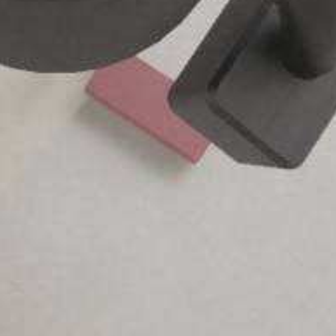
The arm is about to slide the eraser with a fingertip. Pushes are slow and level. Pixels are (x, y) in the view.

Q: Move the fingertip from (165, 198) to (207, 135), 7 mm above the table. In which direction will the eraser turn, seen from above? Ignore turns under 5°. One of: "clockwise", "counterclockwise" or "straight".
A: counterclockwise
